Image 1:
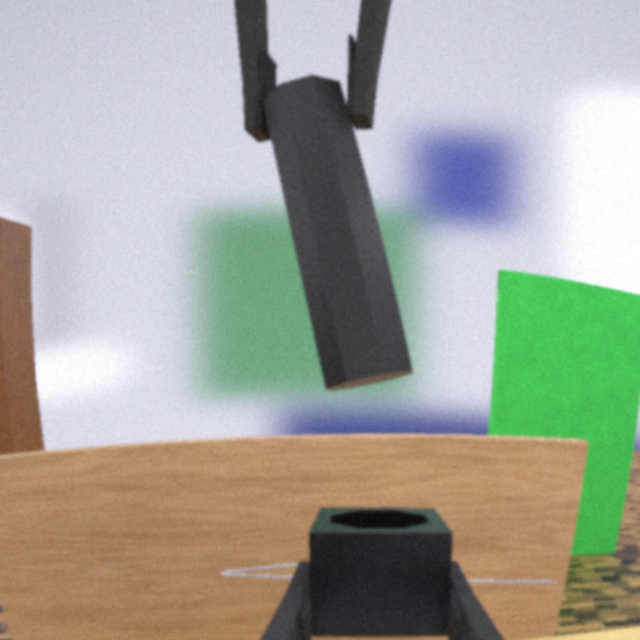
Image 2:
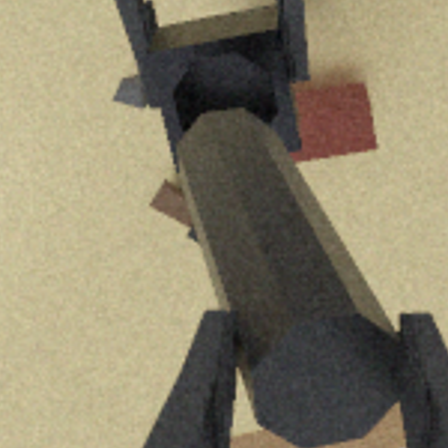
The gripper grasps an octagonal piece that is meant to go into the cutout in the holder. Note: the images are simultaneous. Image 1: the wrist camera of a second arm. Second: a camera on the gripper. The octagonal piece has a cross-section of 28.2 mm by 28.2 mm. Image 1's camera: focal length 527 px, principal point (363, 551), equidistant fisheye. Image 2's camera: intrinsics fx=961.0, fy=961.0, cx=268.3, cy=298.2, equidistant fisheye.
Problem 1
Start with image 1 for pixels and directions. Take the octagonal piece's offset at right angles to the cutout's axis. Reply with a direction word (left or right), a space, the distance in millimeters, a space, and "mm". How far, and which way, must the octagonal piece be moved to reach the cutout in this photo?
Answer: right 2.9 mm
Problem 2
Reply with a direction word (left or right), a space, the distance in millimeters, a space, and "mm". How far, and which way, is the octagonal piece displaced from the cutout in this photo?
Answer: left 2.9 mm
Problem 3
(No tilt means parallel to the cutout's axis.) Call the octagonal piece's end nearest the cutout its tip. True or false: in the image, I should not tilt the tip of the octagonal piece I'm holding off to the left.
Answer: False
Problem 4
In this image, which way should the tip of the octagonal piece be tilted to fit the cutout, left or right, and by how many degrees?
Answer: Left, 12.1 degrees
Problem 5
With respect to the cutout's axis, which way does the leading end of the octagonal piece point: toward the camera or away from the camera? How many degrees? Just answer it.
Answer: toward, 0.9°
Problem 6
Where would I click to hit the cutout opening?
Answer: (379, 518)
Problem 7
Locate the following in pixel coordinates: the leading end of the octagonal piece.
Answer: (370, 380)
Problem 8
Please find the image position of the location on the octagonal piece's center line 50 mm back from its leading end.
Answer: (338, 240)
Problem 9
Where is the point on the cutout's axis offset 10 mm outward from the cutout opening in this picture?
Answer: (379, 488)
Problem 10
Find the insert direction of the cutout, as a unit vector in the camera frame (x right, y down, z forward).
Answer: [0.00, 0.97, 0.25]
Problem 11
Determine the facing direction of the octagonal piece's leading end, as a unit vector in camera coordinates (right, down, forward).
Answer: [0.21, 0.95, 0.23]
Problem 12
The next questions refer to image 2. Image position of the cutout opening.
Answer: (225, 102)
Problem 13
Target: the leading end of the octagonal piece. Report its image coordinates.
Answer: (227, 157)
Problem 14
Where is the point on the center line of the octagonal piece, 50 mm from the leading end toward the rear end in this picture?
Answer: (262, 234)
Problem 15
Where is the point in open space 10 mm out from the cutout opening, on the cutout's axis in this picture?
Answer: (223, 113)
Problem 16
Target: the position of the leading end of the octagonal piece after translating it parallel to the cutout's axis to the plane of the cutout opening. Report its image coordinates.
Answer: (234, 102)
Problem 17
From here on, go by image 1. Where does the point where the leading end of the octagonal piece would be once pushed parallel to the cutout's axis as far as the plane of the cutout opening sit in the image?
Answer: (370, 518)
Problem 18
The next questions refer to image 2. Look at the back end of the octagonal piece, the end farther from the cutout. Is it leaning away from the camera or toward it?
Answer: Toward it
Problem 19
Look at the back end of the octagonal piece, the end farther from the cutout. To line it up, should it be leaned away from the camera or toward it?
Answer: Away
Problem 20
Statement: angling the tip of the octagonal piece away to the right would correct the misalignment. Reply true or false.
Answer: true
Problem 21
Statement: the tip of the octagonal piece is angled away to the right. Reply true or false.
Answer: false
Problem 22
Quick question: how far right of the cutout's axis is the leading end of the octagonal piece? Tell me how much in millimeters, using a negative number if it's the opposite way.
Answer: +2.9
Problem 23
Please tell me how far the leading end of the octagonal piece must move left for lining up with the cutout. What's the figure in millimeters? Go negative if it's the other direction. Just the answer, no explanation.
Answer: +2.9
